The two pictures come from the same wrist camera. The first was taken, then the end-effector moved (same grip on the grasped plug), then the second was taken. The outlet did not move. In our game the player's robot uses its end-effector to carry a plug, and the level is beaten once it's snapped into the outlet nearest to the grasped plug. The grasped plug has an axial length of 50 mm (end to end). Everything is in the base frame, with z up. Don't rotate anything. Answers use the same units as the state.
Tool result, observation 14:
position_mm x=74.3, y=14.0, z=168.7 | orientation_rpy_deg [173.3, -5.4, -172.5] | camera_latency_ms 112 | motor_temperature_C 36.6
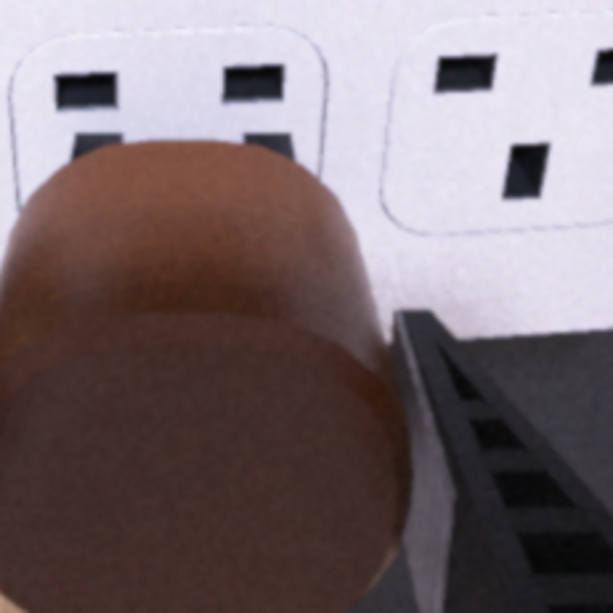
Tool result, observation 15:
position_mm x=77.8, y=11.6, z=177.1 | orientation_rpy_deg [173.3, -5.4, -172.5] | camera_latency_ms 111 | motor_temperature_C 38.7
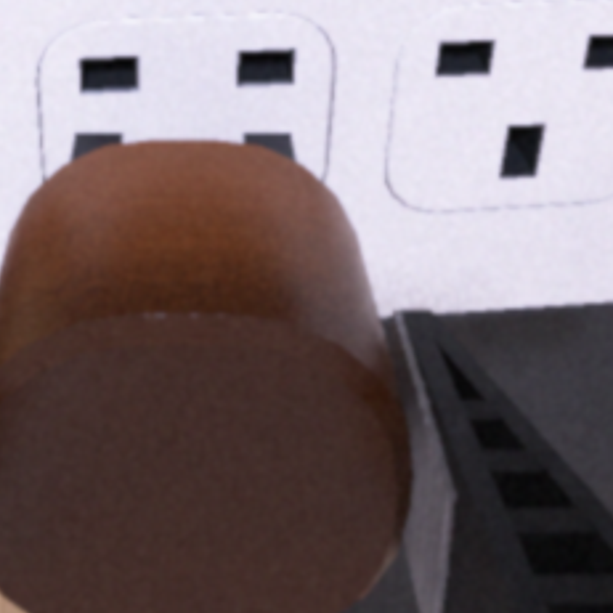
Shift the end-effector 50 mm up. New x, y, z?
x=77.8, y=11.6, z=227.1

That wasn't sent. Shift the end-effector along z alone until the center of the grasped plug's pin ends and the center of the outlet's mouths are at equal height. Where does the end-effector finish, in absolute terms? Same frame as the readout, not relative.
x=77.8, y=11.6, z=165.0

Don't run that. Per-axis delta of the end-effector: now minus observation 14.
x=3.5, y=-2.4, z=8.4
